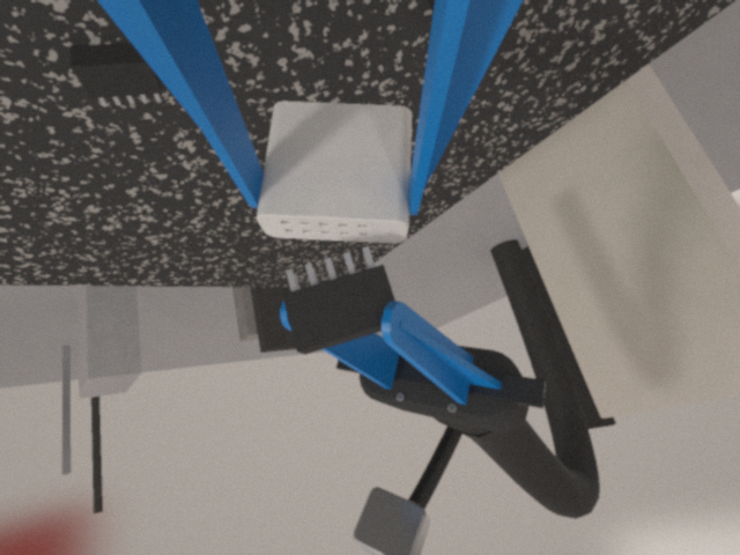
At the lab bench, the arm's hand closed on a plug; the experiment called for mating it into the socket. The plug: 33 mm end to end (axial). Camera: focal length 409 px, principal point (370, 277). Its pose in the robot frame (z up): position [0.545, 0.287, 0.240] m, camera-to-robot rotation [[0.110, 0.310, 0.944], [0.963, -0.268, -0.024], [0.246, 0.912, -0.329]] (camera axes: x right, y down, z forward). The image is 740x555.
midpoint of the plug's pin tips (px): (328, 262)
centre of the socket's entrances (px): (325, 229)
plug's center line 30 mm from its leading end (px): (349, 331)
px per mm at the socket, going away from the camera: 1.0
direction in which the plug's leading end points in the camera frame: [-0.29, -0.93, 0.24]
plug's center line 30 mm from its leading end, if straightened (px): (322, 334)
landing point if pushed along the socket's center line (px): (331, 230)

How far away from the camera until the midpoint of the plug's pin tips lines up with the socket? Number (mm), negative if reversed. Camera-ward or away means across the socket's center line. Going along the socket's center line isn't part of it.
0

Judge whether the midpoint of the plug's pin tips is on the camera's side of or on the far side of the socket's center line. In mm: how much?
0 mm

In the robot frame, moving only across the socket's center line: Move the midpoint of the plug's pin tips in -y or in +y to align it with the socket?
-y

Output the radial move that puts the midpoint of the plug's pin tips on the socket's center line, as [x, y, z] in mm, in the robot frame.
[-0.9, -2.5, -0.8]

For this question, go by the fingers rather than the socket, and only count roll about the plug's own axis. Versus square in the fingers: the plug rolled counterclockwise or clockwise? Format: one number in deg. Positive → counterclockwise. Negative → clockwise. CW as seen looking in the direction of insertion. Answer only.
-29

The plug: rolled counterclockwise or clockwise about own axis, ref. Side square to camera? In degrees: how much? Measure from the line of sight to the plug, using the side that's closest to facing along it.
counterclockwise, 1°

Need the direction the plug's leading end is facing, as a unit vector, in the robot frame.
[-0.09, -0.04, -1.00]

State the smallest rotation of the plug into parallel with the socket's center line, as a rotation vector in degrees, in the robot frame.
[20, -5, -2]

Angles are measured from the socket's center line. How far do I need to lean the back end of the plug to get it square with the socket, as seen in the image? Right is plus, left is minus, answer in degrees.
-20°

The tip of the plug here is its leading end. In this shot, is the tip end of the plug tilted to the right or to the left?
It's tilted to the left.

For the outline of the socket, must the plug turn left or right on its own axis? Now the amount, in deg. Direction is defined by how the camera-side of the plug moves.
right, 1°
